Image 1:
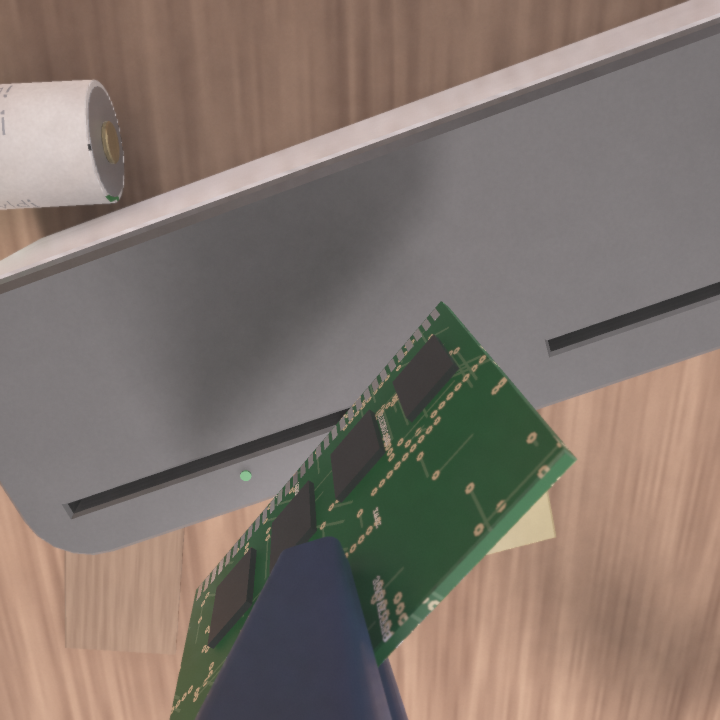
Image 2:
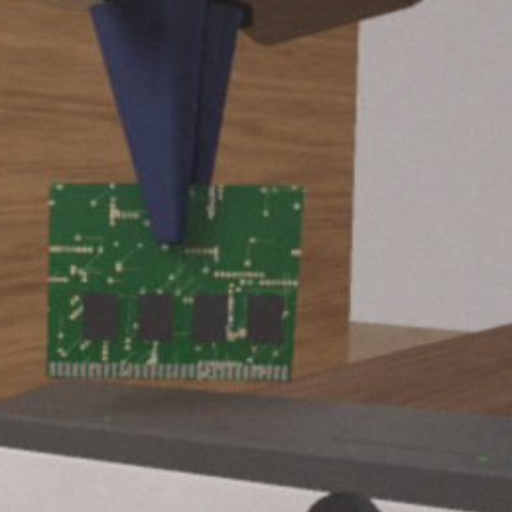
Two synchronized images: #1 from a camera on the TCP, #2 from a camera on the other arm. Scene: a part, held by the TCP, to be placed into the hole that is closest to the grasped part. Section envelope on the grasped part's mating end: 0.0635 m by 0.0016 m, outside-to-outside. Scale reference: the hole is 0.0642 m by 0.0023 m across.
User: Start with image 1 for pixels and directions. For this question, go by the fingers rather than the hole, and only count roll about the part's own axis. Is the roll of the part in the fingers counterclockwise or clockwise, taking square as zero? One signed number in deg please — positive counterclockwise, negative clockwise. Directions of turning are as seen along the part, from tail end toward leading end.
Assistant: 31.7
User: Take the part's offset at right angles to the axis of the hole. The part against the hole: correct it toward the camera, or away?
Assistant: away
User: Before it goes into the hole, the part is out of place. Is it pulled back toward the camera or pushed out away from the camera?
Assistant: Pulled back
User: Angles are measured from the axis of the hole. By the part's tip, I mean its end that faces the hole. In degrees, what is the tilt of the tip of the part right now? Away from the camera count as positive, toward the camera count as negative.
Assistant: +2.5°
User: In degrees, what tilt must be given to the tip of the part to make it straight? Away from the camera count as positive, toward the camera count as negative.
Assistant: -2.5°
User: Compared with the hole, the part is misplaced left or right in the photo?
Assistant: Right
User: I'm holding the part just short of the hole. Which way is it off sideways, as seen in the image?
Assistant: Right.
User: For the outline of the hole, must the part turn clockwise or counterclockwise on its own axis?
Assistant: clockwise
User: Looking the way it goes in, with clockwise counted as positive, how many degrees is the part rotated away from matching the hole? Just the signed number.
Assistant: -31.8
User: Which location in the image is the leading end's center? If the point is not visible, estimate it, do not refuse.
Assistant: [315, 455]
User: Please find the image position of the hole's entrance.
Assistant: [235, 454]
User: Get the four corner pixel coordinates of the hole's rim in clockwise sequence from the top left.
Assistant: [68, 504], [403, 391], [407, 402], [74, 514]
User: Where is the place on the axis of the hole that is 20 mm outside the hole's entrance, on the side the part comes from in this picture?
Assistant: [222, 520]
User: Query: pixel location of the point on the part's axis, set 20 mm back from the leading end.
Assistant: [320, 525]
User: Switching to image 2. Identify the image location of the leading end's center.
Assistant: [168, 378]
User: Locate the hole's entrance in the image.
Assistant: [116, 415]
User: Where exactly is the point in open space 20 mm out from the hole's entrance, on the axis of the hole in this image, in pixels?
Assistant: [115, 342]
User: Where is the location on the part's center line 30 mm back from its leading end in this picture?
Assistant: [173, 262]
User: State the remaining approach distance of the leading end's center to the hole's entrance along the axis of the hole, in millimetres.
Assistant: 11.1 mm
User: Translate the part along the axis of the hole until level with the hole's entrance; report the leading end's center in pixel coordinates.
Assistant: [168, 420]
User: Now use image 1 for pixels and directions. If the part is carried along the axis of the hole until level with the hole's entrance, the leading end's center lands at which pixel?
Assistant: [314, 424]
